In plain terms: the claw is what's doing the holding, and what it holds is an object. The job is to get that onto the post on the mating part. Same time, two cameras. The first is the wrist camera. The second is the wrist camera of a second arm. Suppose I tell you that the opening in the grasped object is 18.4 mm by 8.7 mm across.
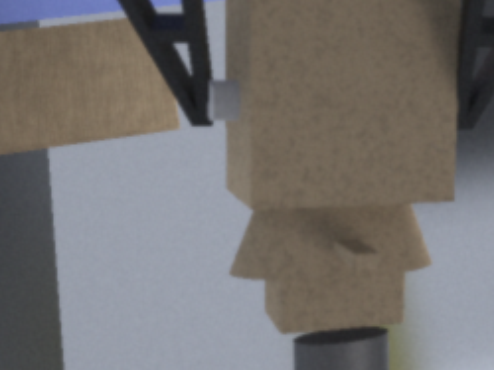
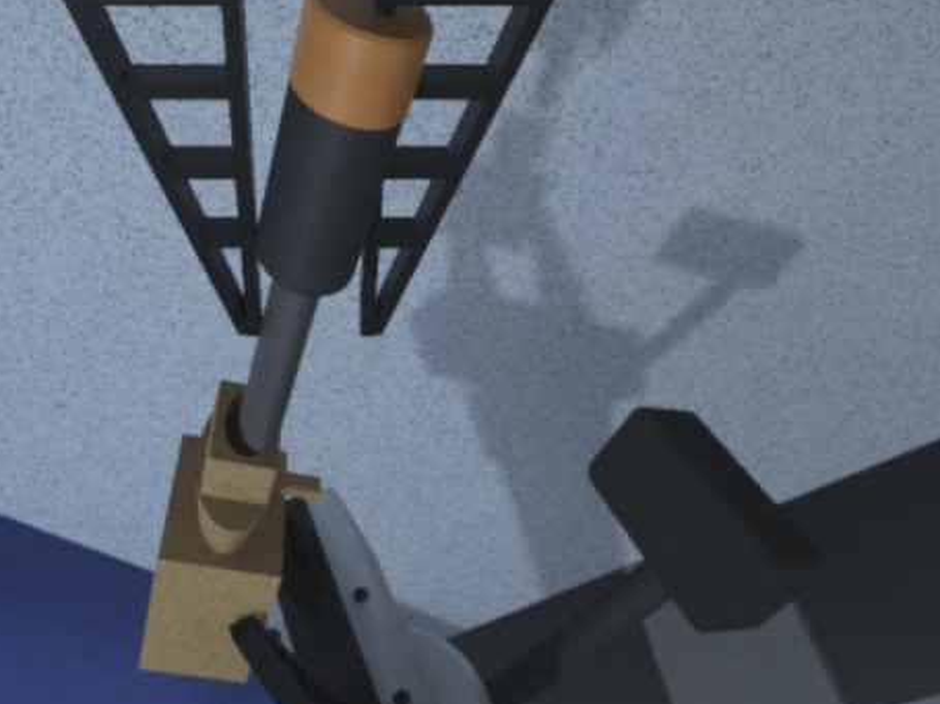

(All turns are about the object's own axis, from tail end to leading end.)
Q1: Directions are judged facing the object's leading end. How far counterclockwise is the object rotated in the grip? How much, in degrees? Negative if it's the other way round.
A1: -17.7
